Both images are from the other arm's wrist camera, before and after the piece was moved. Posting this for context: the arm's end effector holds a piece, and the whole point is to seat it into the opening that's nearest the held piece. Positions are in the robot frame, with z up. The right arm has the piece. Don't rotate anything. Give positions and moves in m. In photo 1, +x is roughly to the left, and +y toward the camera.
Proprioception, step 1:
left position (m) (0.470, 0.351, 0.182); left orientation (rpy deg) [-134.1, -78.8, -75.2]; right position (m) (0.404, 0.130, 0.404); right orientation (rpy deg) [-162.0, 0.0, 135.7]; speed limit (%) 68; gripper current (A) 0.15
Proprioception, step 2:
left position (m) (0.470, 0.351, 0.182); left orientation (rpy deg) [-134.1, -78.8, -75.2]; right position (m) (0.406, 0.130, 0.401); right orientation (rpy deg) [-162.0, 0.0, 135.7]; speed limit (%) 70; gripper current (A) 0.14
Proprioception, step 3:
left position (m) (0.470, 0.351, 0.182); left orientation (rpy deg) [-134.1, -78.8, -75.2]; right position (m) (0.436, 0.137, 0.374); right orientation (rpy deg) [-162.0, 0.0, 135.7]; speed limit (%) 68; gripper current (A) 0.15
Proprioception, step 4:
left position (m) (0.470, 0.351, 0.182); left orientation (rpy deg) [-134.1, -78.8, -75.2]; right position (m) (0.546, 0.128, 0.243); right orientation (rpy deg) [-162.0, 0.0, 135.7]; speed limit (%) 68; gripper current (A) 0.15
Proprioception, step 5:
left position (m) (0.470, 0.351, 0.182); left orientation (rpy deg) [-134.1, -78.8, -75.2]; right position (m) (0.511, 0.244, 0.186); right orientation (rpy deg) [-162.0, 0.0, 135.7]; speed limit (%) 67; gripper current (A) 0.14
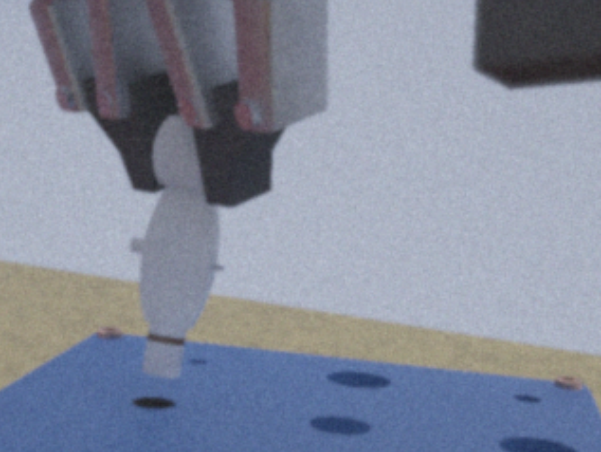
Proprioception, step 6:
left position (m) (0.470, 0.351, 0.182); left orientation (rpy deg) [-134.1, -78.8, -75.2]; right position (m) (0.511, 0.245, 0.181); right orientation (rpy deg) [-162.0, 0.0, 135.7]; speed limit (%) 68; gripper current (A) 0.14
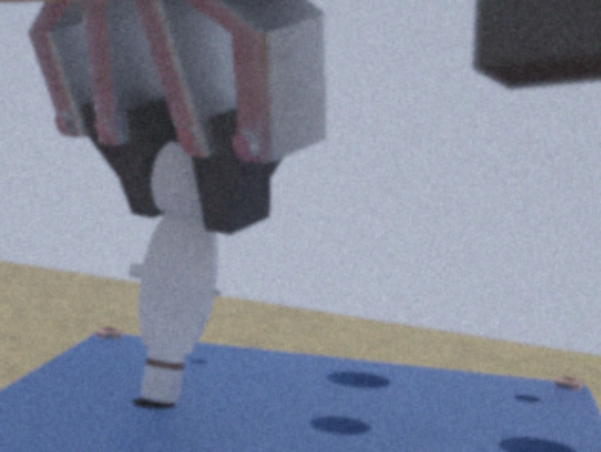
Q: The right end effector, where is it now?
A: (0.511, 0.245, 0.181)
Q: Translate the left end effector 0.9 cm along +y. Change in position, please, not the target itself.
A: (0.000, 0.009, 0.000)
